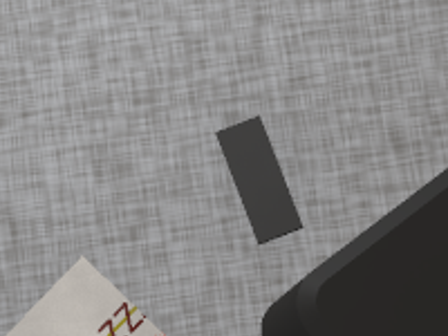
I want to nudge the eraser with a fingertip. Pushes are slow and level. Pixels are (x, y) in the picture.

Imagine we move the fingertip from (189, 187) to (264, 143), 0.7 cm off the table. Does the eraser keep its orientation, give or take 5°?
No

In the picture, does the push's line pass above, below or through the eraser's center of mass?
Above it

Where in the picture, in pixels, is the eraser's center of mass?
(259, 180)
